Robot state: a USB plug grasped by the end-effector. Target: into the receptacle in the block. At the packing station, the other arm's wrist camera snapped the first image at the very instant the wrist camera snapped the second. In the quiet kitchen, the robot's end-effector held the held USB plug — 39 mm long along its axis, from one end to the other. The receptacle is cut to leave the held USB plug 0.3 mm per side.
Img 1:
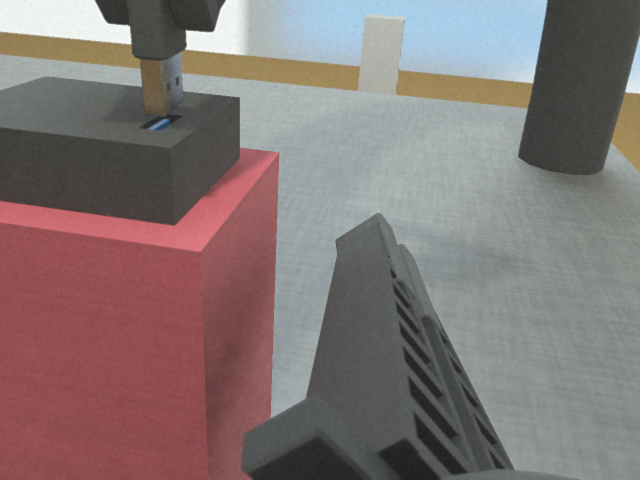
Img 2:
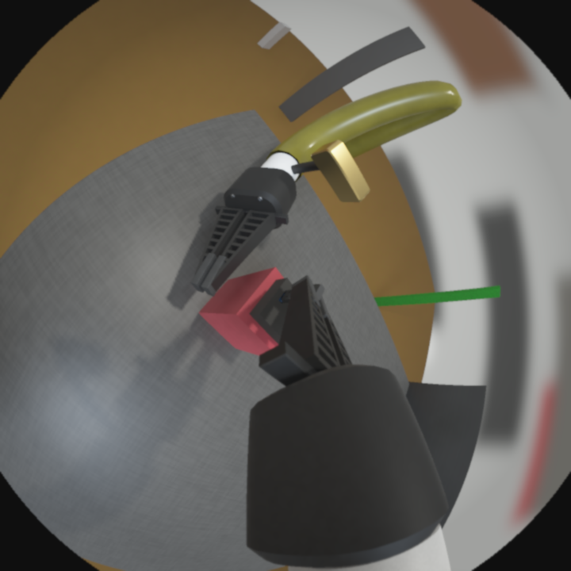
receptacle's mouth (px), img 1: (161, 121)
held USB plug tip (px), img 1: (164, 108)
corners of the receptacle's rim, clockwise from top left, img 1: (137, 128), (162, 113), (183, 115), (160, 130)
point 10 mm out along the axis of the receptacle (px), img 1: (158, 75)
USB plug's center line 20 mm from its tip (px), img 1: (158, 12)
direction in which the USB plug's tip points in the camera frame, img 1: [-0.06, 0.87, 0.49]
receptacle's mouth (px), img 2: (283, 296)
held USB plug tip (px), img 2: (285, 296)
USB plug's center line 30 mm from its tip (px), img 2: (310, 293)
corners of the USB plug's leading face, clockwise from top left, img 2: (286, 290), (289, 293), (283, 303), (280, 299)
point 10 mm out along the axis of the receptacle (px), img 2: (291, 296)
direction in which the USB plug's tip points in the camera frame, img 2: [-0.67, 0.12, 0.73]
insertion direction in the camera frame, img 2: [-0.66, 0.10, 0.75]
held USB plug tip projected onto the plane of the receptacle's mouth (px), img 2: (283, 296)
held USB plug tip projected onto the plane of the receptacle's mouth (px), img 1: (165, 121)

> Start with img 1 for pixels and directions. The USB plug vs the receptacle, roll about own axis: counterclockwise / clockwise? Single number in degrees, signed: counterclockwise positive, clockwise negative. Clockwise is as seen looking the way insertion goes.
2

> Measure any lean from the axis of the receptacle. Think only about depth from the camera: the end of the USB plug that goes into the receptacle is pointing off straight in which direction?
Away from the camera

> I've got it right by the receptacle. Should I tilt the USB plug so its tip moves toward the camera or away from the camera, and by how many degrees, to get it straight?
Tip toward the camera, 2°
